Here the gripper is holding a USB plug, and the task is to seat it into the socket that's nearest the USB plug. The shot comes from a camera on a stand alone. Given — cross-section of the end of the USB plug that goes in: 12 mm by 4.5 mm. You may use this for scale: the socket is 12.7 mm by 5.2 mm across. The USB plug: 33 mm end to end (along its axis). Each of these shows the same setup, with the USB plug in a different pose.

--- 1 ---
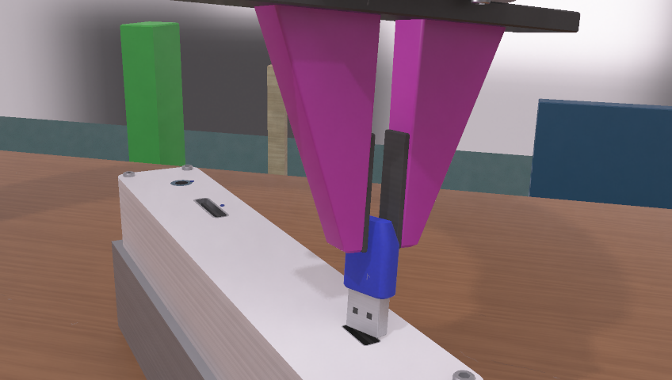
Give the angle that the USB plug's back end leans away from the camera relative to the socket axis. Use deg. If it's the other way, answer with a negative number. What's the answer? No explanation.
6
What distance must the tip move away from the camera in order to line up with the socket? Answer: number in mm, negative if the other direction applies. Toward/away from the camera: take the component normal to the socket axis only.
-1.1
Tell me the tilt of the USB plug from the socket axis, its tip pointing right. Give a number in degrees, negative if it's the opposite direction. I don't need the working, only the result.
-2
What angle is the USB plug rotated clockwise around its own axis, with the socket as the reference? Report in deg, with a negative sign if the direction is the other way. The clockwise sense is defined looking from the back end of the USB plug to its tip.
-17
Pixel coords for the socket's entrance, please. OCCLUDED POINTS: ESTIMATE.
(360, 333)
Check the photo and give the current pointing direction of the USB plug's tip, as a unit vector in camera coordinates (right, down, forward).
[-0.06, 0.98, 0.19]
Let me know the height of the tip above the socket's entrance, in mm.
0.6 mm

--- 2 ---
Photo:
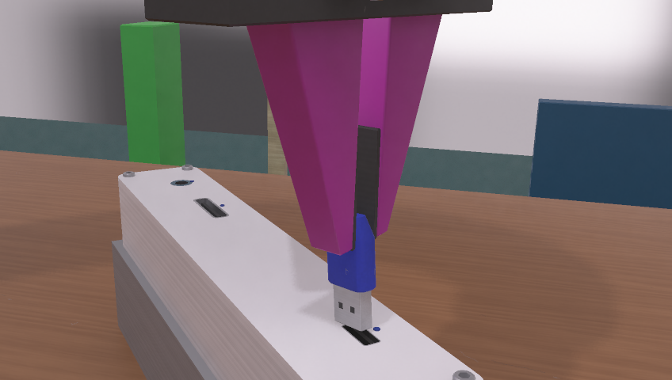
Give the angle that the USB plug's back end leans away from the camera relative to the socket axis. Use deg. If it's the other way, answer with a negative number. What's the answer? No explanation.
6
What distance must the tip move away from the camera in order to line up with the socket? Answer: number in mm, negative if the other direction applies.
-3.8
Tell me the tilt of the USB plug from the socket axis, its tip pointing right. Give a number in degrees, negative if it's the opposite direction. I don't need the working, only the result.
4
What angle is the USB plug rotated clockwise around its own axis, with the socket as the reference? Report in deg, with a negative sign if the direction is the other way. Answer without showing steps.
-10
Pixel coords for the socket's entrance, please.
(360, 333)
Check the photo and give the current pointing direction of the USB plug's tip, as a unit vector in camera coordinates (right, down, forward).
[0.04, 0.98, 0.19]
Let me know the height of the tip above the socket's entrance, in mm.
0.9 mm

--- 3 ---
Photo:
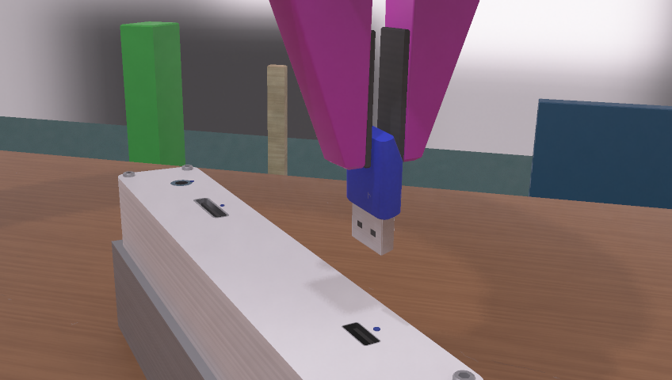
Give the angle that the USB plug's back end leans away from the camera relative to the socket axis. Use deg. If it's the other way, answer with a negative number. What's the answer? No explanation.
-14
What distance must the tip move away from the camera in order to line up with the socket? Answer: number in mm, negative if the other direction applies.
3.8
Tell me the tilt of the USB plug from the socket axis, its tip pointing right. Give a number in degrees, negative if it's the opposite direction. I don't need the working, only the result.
1
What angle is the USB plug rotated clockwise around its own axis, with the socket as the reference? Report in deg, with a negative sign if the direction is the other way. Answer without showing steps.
-10
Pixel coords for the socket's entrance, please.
(360, 333)
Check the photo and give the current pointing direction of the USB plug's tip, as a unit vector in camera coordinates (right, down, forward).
[0.01, 0.86, 0.51]
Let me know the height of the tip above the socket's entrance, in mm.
29.4 mm
